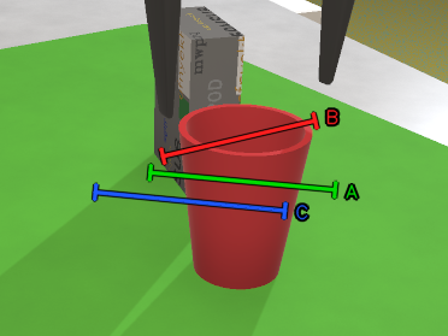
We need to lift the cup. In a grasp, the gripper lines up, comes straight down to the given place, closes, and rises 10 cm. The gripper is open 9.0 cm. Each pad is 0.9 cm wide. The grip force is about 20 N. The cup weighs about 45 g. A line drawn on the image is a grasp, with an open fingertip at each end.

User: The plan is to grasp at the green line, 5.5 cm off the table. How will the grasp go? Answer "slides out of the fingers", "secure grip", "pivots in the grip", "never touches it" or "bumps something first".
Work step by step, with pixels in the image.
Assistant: Open fingertips: (150, 172) and (335, 189)
Way in: clear.
The fingers overlap it by 2.3 cm from their tips.
Width at the pads: 6.2 cm
Once gripped, the pads press on it about 10° from head-on.
Weight: about 45 g
Center of mass: (240, 202), 1.1 cm horizontally from the middle of where it's gripped
The pads can hold that.
Answer: secure grip
